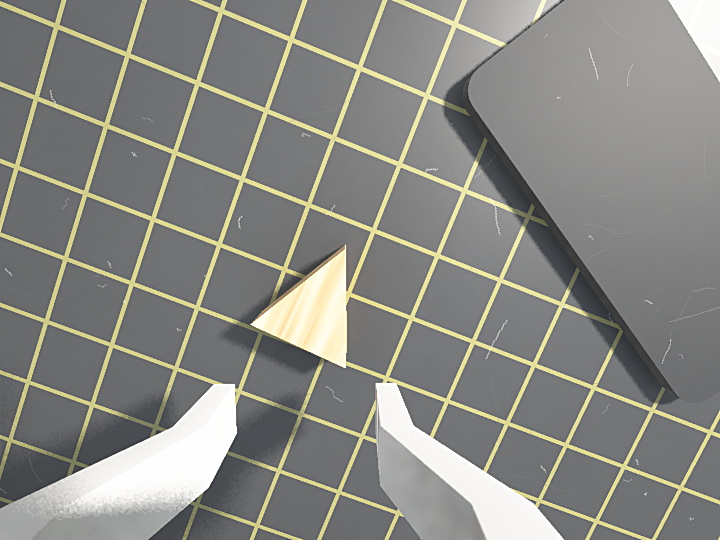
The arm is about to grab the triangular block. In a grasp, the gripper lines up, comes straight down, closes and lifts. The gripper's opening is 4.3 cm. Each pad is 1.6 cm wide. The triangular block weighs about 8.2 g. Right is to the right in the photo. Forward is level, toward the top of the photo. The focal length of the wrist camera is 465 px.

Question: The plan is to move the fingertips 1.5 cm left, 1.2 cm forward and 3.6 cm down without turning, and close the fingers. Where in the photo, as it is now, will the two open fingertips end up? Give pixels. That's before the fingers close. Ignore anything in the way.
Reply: (219, 337) and (333, 336)

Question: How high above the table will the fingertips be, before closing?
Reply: 0.4 cm

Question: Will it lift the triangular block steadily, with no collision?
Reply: No.

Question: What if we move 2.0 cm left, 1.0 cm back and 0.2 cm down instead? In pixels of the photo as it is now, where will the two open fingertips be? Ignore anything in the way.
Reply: (173, 438) and (310, 437)
